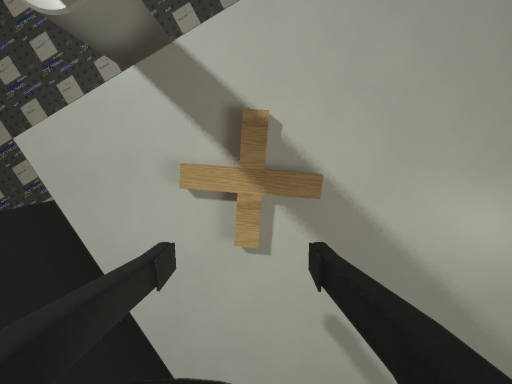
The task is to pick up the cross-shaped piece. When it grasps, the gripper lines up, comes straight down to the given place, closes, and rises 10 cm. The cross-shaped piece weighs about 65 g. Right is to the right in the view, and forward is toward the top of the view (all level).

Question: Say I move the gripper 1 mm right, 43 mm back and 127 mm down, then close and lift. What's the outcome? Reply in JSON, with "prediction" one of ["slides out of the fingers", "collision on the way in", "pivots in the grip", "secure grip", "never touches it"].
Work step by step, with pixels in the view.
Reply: Open fingertips: (217, 244) and (284, 244)
Their height above the table: 5 mm
Way in: clear.
The fingers overlap it by 10 mm from their tips.
Width at the pads: 26 mm
Once gripped, the pads press on it head-on.
Weight: about 65 g
Center of mass: (251, 180), 71 mm horizontally from the middle of where it's gripped
The pads can hold that.
Answer: {"prediction": "secure grip"}
